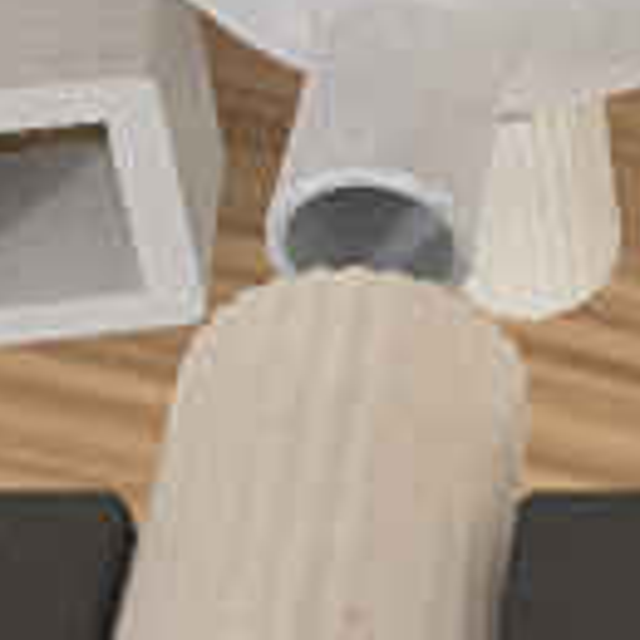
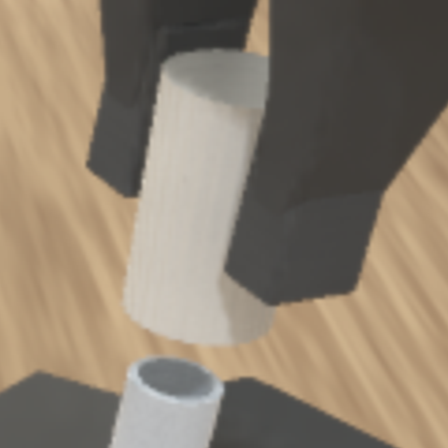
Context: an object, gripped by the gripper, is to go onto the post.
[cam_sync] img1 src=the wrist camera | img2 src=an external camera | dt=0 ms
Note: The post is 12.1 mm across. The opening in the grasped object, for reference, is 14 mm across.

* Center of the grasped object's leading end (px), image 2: [197, 311]
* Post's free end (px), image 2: [176, 378]
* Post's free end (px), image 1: [369, 246]
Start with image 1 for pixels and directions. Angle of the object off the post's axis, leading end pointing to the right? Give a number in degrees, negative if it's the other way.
-2
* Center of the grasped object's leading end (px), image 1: [356, 390]
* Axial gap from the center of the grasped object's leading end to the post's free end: 9 mm
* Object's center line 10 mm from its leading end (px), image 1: [328, 550]
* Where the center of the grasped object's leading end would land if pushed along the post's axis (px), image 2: [181, 374]
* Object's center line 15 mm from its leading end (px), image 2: [219, 197]
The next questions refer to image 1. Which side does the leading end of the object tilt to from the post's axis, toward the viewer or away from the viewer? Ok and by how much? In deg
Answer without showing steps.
2 degrees away
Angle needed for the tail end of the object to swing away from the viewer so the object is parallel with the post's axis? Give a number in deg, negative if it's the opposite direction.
2
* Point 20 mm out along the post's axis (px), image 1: [297, 558]
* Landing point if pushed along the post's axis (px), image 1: [385, 262]
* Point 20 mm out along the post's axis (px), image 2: [213, 232]
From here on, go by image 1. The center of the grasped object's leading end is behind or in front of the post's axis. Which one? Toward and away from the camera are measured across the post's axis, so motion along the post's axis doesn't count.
Behind
